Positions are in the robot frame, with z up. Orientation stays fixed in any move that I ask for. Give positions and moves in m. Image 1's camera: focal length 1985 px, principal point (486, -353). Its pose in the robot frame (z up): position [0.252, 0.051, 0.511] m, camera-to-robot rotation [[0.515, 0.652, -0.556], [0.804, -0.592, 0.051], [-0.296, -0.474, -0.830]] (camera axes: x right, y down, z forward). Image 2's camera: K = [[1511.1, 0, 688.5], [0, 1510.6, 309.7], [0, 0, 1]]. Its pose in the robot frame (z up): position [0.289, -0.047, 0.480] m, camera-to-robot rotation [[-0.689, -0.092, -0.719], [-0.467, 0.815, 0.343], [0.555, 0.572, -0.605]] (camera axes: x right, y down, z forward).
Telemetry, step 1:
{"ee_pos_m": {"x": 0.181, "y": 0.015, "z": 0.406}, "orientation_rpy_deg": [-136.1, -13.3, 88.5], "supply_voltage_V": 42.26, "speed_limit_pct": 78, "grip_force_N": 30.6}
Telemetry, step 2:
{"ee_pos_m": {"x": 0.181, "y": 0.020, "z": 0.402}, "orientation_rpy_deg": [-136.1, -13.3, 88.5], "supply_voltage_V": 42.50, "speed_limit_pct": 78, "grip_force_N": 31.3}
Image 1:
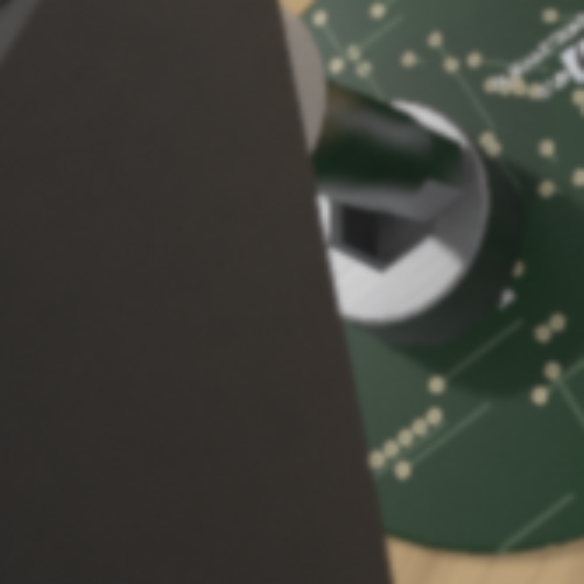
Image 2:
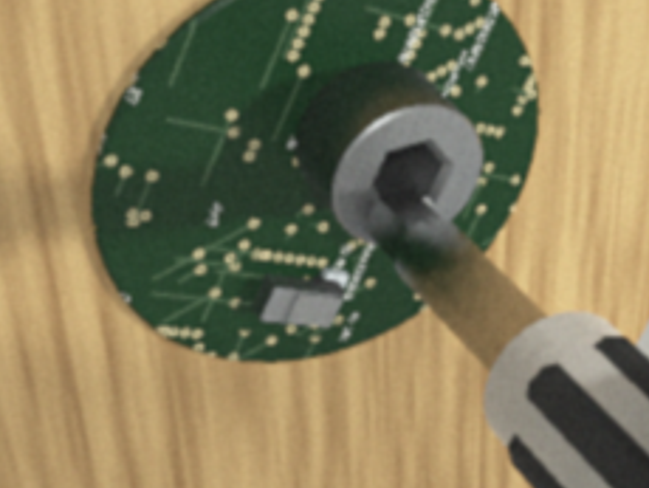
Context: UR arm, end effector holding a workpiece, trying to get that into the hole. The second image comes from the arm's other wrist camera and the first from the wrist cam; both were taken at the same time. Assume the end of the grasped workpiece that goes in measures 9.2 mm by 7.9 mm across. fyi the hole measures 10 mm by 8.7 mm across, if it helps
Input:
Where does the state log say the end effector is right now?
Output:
{"x": 0.181, "y": 0.020, "z": 0.402}
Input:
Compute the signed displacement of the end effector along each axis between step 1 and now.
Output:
{"x": 0.000, "y": 0.005, "z": -0.004}
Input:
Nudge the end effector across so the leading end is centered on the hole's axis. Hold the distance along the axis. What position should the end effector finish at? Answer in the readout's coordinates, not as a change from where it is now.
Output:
{"x": 0.181, "y": 0.015, "z": 0.402}
